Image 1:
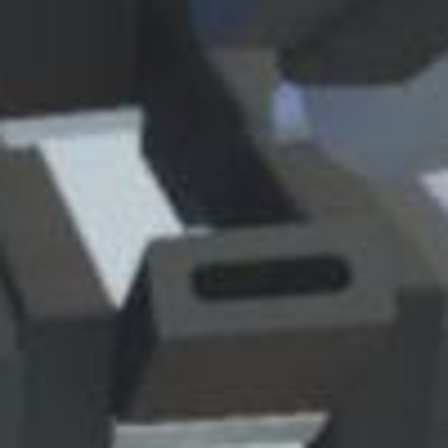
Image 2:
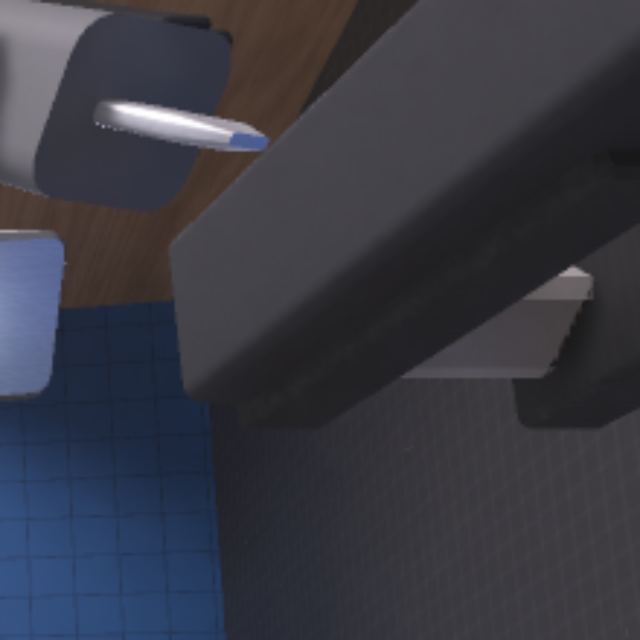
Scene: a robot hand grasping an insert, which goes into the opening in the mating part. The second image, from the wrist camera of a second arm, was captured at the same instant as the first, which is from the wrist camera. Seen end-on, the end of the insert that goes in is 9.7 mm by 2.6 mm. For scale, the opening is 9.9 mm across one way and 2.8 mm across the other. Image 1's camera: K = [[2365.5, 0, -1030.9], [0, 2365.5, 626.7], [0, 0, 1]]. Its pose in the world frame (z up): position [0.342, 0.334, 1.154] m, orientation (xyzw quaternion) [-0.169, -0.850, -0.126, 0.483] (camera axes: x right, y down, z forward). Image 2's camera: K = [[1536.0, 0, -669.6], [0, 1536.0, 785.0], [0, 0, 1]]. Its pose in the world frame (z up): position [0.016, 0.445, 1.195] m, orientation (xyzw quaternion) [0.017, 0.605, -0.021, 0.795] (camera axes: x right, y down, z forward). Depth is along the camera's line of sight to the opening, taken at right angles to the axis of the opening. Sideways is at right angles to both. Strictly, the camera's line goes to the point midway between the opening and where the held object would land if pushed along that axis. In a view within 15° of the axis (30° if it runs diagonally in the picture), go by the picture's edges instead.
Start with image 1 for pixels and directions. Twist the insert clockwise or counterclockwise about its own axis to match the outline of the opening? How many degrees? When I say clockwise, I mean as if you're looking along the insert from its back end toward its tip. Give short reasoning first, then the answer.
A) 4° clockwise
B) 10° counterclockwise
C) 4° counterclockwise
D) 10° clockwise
Across its tip, its midline runs from (303, 120) to (308, 138)
Matched to the opening, that would run from (305, 120) to (306, 138)
So it's rolled about 10° counterclockwise
Answer: D
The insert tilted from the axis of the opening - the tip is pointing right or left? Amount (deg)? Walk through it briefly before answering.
Tip at (305, 129)
10 mm back along its center line: (400, 61)
If it were straight, that would be at (347, 47)
The difference has a component of 54.4 px right
At about 18.7 px/mm, that's 54.4 / 18.7 = 2.9 mm
Its back end leans asin(2.9 / 10) = 17° that way, so its tip points left
Answer: 17° left
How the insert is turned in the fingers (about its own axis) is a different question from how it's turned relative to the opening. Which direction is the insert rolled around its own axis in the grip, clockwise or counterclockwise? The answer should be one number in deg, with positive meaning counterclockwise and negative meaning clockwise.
8
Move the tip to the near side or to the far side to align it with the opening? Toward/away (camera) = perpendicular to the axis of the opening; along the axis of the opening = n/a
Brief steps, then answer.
Image 1: tip at (305, 129), opening at (269, 278)
Image 2: tip at (248, 141), opening at (318, 227)
Let g be the gap along the axis, d the offset away from image 1's camera, and s the offset to the right in image 1
s ≈ -2.2 mm
In image 1 it looks 9.1 mm out along the axis: 0.46 g + 0.89 d + 0.01 s = 9.1
In image 2 it looks -2.6 mm across the axis (down is positive): -0.55 d + 0.84 s = -2.6
Solving: g = 17.2 mm, d = 1.4 mm
Answer: Near side
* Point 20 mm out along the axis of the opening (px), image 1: (344, 138)
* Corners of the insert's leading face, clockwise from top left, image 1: (268, 125), (338, 114), (343, 133), (273, 143)
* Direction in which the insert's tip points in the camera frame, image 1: [0.00, 0.19, 0.98]
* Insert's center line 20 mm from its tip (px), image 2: (102, 109)
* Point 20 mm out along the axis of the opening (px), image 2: (213, 158)
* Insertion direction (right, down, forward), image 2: [0.00, 0.62, -0.79]
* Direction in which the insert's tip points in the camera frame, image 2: [0.28, 0.51, -0.82]
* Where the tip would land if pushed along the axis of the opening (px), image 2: (343, 199)
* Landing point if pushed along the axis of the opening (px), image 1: (245, 248)
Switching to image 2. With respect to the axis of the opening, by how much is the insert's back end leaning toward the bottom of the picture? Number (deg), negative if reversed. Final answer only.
12
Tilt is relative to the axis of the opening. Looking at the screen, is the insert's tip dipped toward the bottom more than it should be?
No
